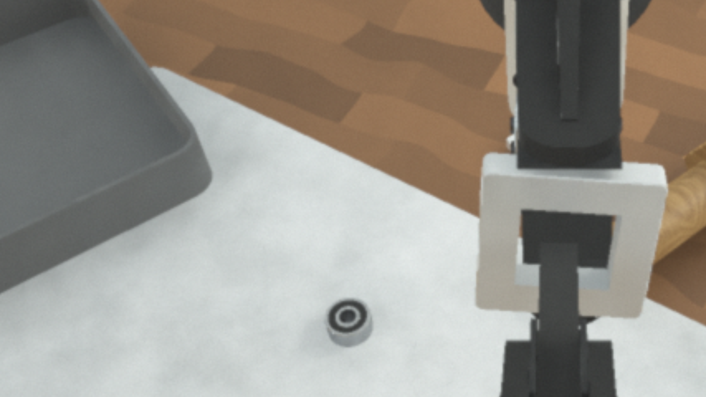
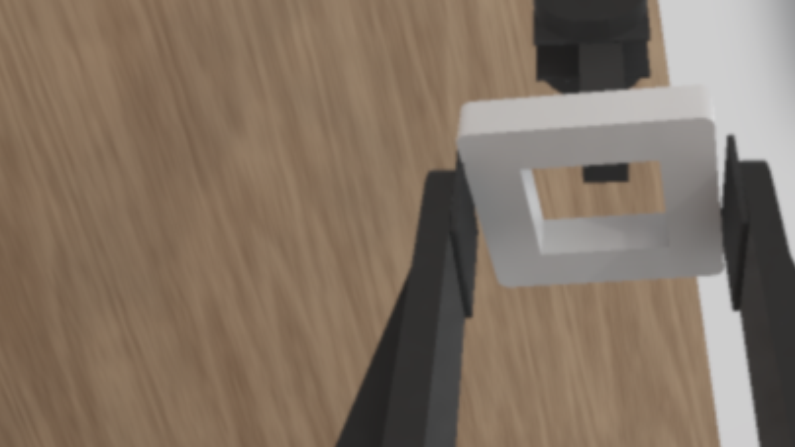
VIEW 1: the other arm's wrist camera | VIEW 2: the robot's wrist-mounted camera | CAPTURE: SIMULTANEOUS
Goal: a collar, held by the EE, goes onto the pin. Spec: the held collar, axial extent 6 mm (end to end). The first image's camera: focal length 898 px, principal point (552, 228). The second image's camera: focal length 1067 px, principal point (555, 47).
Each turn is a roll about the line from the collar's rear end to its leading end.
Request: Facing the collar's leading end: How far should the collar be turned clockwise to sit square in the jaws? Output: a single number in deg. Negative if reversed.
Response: -5.4
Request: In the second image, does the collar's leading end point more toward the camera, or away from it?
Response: Away
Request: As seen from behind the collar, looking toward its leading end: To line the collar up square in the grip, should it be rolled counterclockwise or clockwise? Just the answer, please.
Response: Clockwise
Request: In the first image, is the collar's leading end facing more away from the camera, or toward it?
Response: Toward
